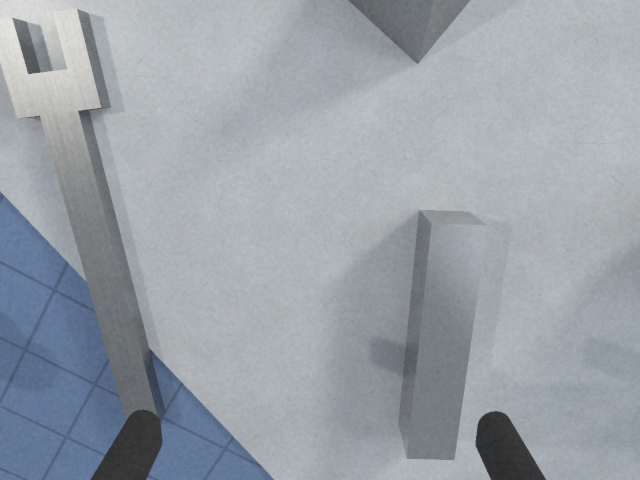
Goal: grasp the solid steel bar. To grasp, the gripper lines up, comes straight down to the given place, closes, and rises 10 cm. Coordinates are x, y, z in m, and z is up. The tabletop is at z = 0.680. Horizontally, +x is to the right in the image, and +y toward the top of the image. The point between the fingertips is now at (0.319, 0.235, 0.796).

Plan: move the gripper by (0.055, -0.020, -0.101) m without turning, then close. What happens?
It's held firmly, and lifts cleanly.

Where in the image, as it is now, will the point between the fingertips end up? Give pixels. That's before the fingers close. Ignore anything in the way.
(420, 334)

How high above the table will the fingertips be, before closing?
0.016 m

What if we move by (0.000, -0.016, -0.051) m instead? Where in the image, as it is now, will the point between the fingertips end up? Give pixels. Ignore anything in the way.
(319, 381)

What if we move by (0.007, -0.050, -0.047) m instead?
(335, 452)

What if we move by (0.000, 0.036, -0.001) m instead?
(319, 323)

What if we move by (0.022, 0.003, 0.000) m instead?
(388, 420)
